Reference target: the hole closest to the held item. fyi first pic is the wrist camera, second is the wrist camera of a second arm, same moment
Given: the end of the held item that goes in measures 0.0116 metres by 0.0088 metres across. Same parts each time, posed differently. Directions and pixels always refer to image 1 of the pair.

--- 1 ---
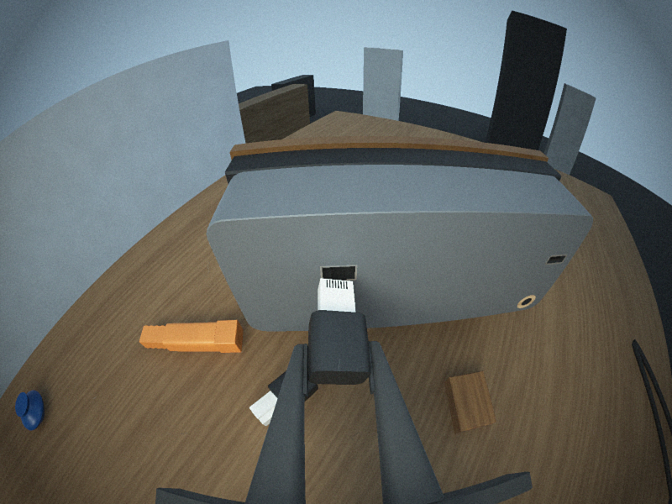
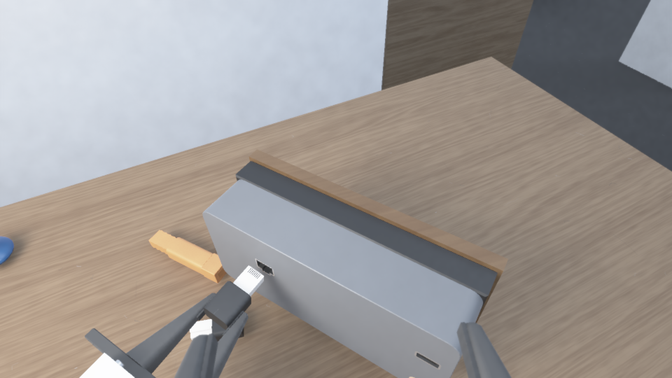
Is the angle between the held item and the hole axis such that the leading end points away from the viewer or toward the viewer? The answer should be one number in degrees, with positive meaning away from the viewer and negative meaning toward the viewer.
0
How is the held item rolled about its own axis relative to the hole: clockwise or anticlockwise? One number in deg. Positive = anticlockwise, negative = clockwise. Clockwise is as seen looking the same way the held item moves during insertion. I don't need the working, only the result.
-12
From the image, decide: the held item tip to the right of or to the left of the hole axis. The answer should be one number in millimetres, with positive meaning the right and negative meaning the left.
-1.6
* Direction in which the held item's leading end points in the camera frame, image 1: [-0.04, -0.71, 0.71]

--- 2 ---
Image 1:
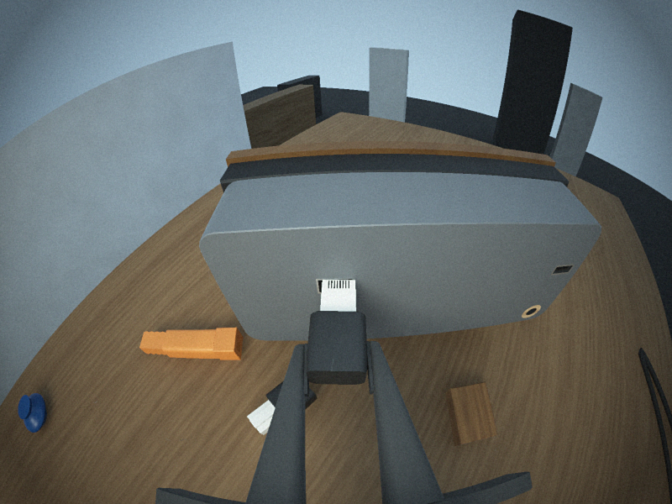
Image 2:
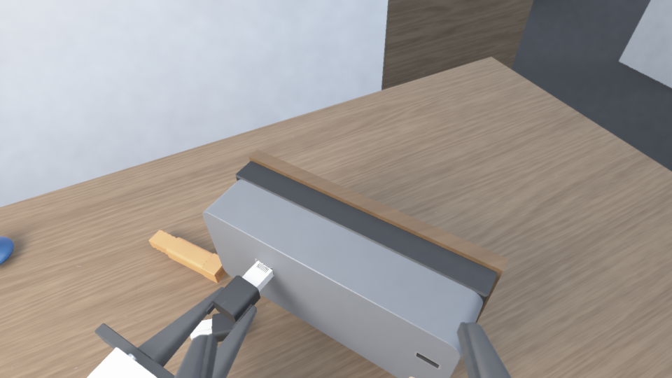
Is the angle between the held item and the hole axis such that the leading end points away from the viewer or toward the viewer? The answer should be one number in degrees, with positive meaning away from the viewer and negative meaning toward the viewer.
0
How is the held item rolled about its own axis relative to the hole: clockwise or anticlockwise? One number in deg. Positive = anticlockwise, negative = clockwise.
-1
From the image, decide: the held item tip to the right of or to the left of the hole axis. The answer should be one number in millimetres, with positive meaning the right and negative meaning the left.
1.3
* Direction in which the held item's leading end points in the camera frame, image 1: [0.03, -0.71, 0.71]
